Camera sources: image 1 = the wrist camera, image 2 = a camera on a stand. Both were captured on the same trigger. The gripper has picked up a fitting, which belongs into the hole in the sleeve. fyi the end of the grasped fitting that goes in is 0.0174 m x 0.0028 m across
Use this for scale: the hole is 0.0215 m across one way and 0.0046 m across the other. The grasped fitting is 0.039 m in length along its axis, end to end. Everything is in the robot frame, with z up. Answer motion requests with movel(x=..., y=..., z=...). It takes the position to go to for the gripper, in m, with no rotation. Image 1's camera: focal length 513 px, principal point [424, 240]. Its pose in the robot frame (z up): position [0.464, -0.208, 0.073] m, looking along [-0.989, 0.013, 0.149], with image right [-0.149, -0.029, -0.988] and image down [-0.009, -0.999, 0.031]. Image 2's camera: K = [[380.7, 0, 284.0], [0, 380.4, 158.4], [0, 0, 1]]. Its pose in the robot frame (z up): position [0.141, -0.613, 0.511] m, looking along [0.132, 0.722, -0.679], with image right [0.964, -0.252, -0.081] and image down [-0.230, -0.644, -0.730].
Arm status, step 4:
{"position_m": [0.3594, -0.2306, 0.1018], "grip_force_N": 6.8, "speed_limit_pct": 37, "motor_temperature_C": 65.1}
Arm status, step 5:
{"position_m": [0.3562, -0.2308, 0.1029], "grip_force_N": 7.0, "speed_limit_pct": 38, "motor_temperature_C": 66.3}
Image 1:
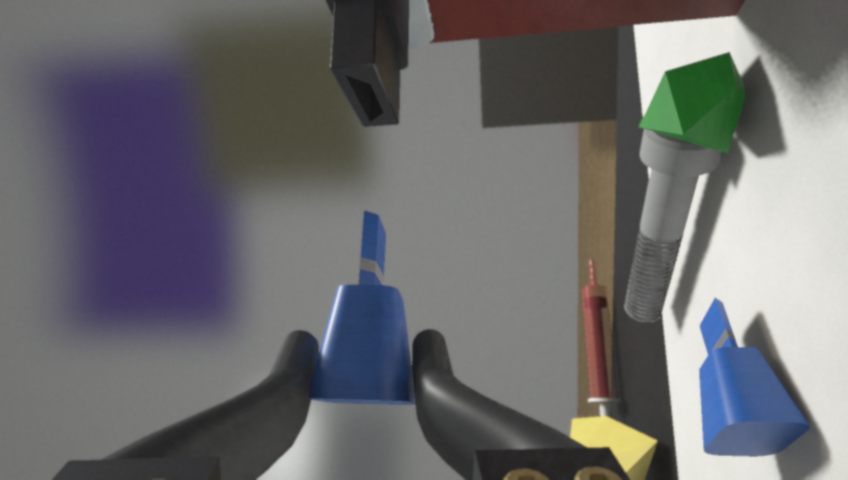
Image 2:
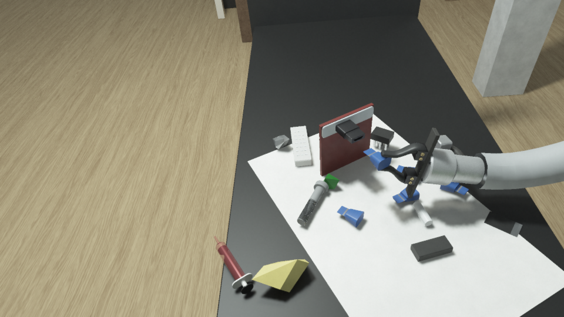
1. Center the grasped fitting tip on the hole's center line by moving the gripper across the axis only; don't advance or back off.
movel(x=0.3612, y=-0.2295, z=0.1047)
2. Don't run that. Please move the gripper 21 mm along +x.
movel(x=0.3772, y=-0.2308, z=0.1029)
